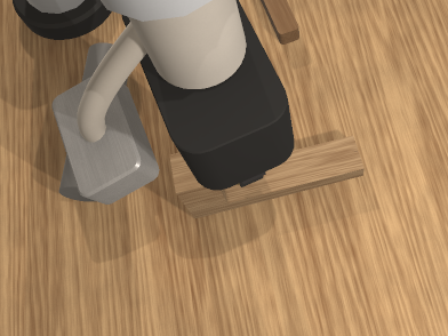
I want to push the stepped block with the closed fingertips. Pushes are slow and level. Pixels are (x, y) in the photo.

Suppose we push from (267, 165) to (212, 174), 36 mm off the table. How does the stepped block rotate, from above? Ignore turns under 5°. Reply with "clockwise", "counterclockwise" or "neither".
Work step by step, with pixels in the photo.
In the photo, it goes mostly left.
The center of mass is at (247, 177). Projected to the push's height, it's at (244, 169).
The push's line passes through the center of mass.
Pushing left, through the center of mass, slides it with almost no turn.
Answer: neither
